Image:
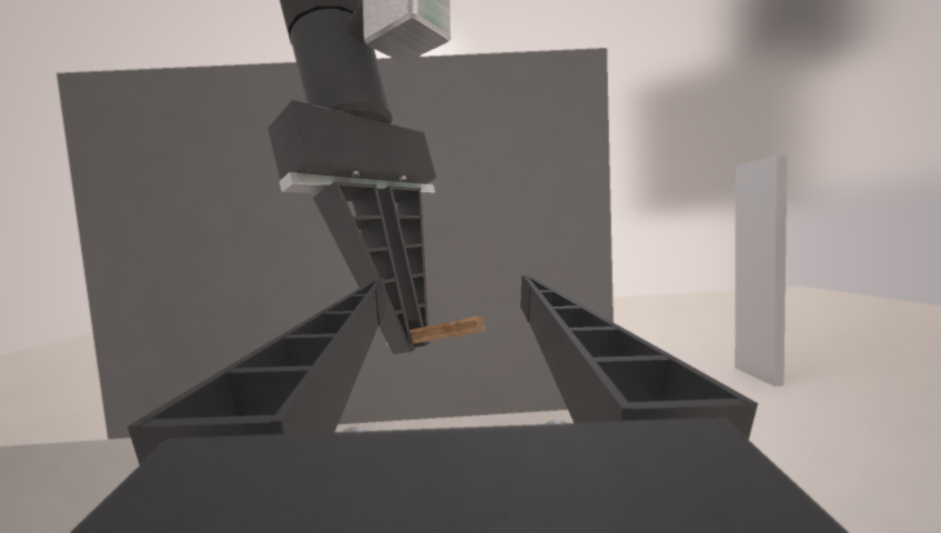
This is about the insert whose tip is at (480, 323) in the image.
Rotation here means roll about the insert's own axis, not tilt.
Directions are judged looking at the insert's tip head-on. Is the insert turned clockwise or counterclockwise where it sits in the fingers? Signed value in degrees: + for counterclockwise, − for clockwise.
30

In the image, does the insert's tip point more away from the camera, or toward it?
toward

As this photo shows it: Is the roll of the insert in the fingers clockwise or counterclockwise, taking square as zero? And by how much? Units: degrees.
30° counterclockwise

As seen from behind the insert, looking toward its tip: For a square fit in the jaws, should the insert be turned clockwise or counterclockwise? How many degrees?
30° counterclockwise
